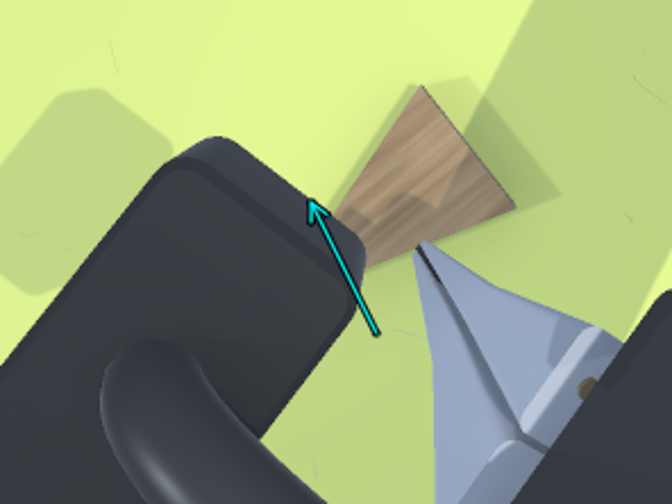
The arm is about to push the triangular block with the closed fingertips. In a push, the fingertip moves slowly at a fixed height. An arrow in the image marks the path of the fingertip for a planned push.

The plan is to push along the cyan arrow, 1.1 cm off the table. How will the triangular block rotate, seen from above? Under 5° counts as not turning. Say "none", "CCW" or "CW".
CW
